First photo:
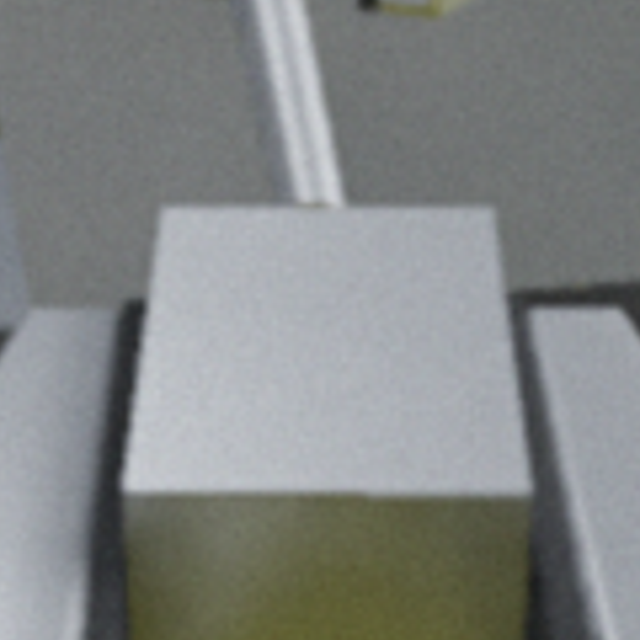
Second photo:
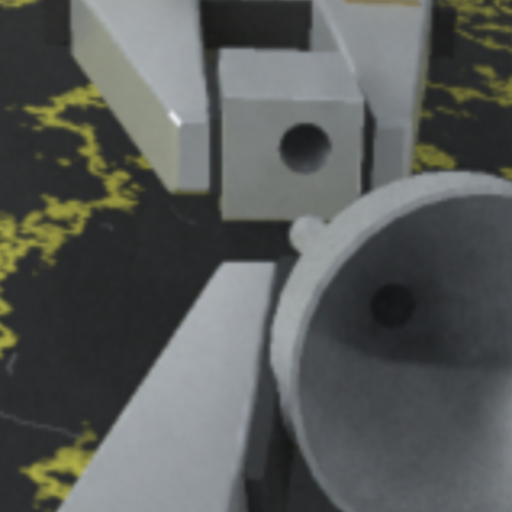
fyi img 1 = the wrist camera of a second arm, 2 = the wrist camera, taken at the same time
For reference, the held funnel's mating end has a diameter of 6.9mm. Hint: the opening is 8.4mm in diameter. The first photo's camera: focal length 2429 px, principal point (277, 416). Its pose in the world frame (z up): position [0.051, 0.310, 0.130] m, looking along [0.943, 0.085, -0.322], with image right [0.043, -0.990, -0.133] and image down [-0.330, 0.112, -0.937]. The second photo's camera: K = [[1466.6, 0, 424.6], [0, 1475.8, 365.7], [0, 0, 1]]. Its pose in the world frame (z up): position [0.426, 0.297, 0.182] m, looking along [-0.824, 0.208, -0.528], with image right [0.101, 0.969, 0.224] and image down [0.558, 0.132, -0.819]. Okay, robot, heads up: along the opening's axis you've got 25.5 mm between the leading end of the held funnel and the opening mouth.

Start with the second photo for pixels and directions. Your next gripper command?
Tilt the held funnel's rear end 9° left and 7° to the far side, pivoting on its leading end. Move the held funnel 3 mm right and 5 mm to the near side. Then guide it straight in.
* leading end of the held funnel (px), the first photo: (313, 230)
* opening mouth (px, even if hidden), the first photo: (297, 312)
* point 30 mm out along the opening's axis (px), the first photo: (301, 138)
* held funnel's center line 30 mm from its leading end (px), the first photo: (273, 40)
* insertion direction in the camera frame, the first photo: [-0.02, 0.50, -0.87]
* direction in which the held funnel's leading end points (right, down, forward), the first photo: [0.11, 0.62, -0.77]
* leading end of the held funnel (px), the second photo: (308, 234)
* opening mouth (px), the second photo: (305, 148)
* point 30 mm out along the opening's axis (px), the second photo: (319, 204)
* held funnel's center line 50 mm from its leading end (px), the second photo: (395, 308)
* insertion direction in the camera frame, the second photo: [-0.14, -0.39, 0.91]
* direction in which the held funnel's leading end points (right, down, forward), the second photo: [-0.27, -0.25, 0.93]
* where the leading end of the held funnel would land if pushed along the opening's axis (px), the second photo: (297, 184)
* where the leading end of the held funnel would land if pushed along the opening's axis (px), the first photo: (311, 387)
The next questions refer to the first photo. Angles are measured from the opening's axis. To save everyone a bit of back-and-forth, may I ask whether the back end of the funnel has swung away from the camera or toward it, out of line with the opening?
Toward
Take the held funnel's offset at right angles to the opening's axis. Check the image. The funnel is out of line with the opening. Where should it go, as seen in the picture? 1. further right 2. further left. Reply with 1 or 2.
2
